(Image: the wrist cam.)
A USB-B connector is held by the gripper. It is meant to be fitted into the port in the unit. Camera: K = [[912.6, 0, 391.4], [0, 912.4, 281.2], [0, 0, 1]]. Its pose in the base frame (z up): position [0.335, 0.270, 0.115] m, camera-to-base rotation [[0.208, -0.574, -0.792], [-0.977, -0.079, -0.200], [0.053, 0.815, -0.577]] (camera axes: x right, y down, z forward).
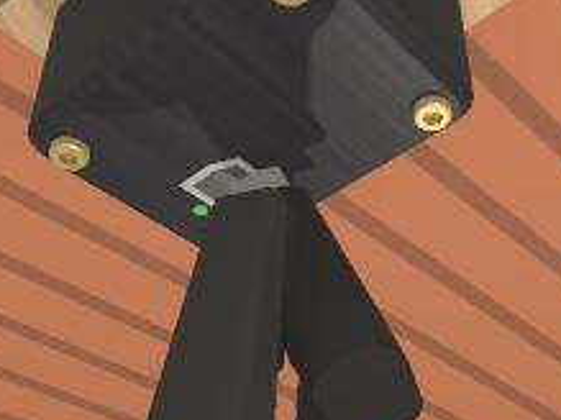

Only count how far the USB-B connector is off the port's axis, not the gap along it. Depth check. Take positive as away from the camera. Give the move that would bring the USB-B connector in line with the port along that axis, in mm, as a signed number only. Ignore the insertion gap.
+1.4
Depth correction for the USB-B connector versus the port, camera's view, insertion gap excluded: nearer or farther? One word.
farther
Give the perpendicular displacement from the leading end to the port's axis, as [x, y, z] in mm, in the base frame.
[-1.7, 4.2, 0.0]
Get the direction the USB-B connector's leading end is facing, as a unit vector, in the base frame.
[-0.38, 0.22, -0.90]
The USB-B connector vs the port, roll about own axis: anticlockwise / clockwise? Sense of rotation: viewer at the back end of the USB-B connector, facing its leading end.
Clockwise
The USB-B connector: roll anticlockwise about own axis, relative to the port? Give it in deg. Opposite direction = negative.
-19
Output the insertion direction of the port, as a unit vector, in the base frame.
[0.00, 0.00, -1.00]
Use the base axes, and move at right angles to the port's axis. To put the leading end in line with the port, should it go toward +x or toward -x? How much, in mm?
1.7 mm -x
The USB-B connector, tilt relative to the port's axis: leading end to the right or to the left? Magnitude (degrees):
14° left
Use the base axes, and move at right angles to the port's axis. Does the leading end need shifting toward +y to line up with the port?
Yes
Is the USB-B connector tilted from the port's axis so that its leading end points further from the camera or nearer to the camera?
Further
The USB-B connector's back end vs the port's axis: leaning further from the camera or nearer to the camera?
Nearer
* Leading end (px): [264, 194]
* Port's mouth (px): [233, 188]
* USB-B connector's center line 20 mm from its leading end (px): [303, 269]
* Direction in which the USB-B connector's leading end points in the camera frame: [-0.34, -0.53, 0.78]
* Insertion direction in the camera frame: [-0.05, -0.81, 0.58]
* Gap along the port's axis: 2.0 mm
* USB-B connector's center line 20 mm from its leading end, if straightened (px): [259, 316]
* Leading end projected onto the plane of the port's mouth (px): [264, 183]
